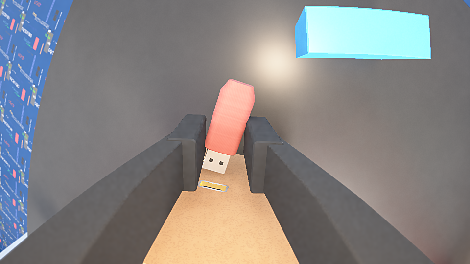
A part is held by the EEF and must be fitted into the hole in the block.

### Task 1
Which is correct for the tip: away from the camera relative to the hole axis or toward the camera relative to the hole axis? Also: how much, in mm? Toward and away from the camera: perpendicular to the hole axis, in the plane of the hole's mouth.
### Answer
12.7 mm away

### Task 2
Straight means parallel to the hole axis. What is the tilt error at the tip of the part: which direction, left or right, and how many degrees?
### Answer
Left, 10°

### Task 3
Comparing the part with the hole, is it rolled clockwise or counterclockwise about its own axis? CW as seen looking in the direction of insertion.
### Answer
counterclockwise

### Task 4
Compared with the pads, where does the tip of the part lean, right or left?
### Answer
left
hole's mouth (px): [212, 186]
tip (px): [213, 169]
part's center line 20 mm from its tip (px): [224, 134]
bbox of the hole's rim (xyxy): [199, 181, 226, 191]
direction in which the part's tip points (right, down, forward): [-0.31, 0.90, 0.30]
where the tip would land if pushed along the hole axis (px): [212, 174]
